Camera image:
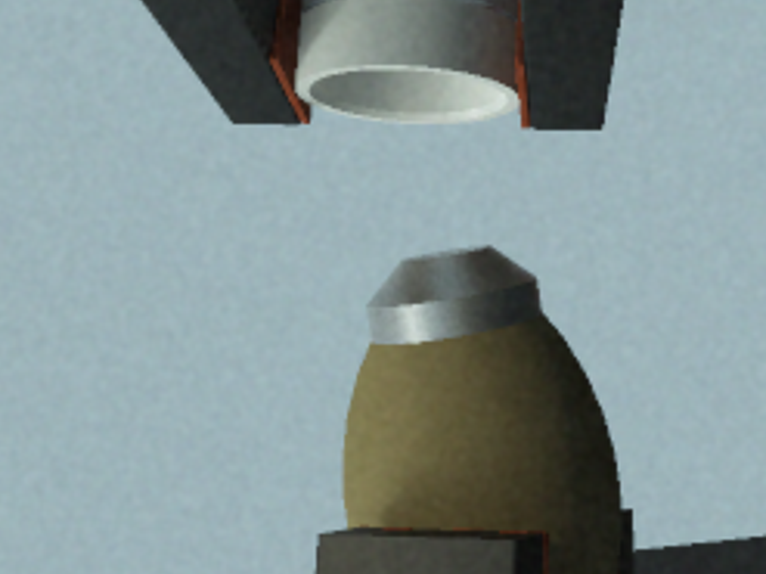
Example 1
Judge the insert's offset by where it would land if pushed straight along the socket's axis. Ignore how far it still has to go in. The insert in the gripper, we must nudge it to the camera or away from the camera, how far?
Away from the camera, 5.5 mm.
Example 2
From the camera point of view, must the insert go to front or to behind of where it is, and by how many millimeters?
To behind, 5.5 mm
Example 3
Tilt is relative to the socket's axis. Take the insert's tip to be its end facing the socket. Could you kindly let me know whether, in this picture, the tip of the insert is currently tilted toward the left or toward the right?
The tip is tilted toward the left.
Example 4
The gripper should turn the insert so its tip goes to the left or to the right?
So the tip goes to the right.
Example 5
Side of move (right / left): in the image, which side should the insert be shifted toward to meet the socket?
Left
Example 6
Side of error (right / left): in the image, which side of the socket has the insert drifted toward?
Right
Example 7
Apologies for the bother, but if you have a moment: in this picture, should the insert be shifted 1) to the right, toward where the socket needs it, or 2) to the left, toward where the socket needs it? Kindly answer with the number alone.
2
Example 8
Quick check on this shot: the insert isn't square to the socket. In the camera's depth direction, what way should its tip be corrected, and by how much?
Away from the camera, 11°
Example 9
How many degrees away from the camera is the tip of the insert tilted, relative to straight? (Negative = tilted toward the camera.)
-11°
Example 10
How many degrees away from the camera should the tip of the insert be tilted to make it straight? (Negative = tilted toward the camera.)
11°
